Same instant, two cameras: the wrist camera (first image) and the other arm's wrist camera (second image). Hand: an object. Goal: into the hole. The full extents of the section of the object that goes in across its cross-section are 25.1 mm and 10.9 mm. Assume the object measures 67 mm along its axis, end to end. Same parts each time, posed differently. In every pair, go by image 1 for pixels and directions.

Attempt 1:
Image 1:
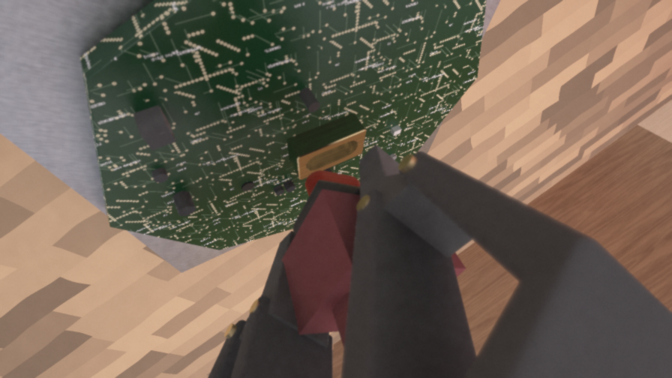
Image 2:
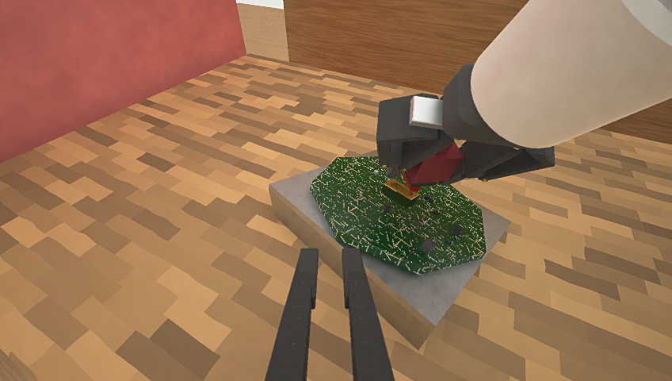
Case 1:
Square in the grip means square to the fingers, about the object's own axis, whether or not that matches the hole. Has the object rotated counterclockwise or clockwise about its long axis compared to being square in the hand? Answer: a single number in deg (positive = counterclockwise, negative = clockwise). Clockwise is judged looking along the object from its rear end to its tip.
14
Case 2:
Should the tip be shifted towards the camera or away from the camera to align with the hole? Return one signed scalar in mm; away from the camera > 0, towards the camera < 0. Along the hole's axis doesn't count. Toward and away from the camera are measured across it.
2
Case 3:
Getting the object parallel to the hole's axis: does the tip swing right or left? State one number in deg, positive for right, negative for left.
-5
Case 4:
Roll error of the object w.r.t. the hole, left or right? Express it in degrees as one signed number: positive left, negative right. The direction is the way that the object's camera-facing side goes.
-32
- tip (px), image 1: x=332, y=182
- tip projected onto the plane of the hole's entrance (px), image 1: x=319, y=161
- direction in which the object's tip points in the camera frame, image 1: [-0.29, -0.67, 0.68]

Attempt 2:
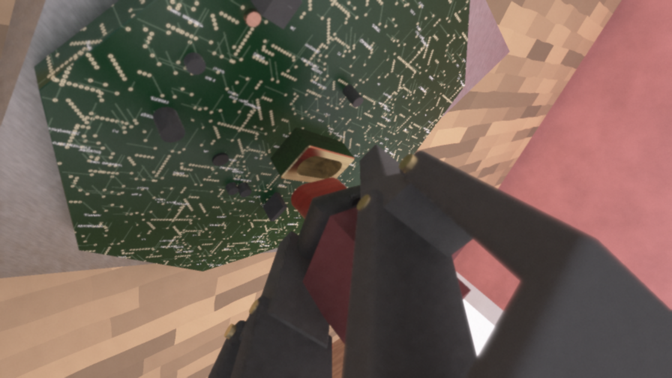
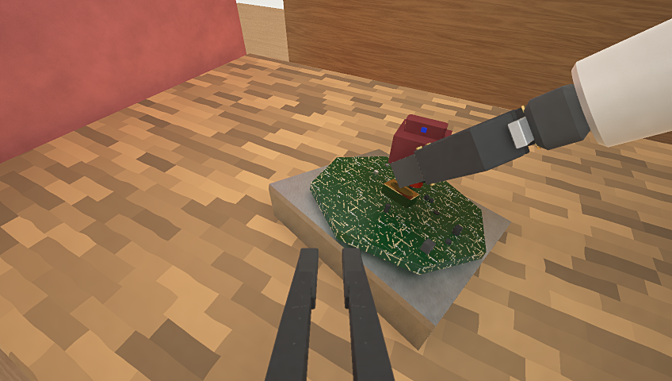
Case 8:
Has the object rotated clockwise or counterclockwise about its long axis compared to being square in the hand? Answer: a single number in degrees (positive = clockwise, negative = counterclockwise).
-19
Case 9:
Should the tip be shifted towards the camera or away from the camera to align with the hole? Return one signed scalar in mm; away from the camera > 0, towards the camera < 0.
0
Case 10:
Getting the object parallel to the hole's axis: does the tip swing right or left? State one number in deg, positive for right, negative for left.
10
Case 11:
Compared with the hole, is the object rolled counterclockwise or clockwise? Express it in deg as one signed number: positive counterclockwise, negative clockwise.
19
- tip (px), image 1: x=314, y=190
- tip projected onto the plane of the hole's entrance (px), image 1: x=306, y=177
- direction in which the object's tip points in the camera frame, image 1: [-0.62, -0.61, 0.49]

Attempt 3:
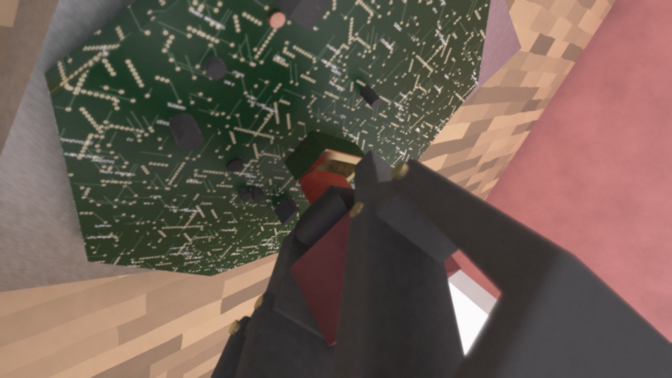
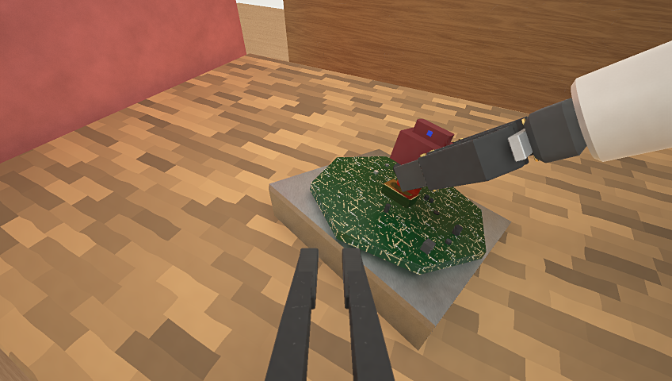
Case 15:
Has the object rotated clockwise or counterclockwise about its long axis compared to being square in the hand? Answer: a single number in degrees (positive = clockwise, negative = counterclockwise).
0
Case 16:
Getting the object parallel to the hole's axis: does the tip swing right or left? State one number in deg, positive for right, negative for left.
-1
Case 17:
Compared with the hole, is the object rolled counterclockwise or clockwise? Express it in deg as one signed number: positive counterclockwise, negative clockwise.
0
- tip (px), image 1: x=322, y=181
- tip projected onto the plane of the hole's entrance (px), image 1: x=322, y=180
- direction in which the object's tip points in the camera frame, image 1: [-0.49, -0.75, 0.45]
